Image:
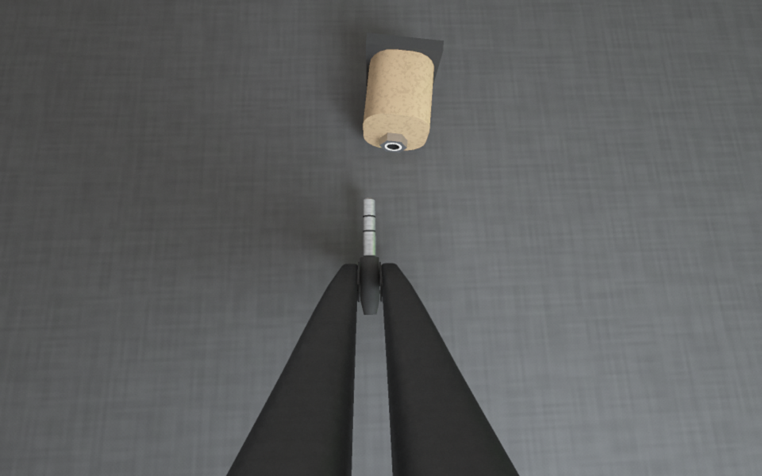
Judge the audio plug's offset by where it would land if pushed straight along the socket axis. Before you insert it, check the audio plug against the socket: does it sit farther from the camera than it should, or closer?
Farther
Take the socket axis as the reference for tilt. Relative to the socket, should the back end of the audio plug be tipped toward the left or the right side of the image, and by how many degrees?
Toward the left side, 6.2 degrees
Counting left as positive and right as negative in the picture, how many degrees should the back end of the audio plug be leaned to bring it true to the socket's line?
6.2°
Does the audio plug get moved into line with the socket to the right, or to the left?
right
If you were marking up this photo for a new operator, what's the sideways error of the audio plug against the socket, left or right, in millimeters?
Left, 10 mm
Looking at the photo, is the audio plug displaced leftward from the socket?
Yes
